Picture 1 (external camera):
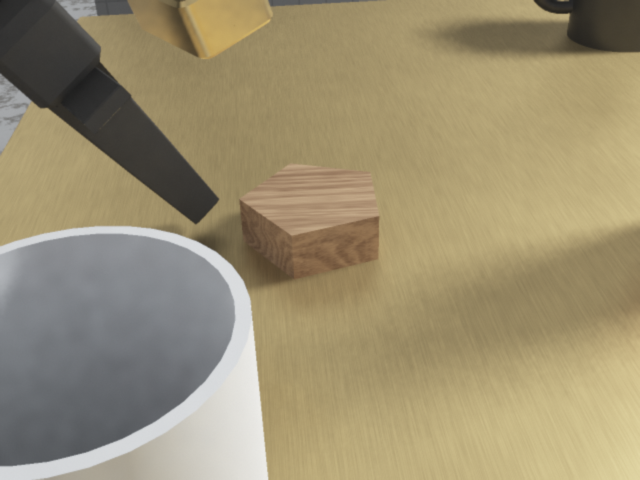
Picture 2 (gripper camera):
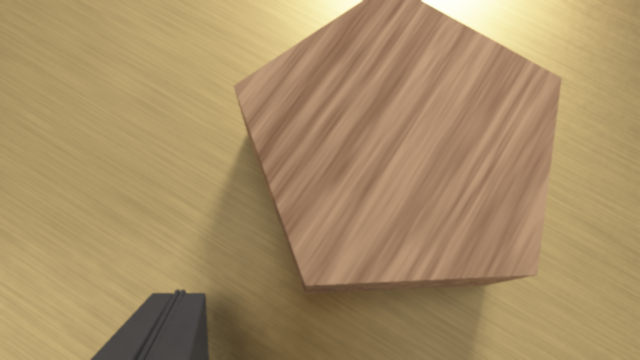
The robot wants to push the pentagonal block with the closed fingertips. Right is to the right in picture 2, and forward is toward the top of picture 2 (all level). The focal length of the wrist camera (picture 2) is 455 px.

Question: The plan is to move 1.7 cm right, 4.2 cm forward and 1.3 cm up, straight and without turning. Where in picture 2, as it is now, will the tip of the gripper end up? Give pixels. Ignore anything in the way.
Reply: (271, 99)

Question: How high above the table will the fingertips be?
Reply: 2.2 cm

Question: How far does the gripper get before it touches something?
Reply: About 2.8 cm
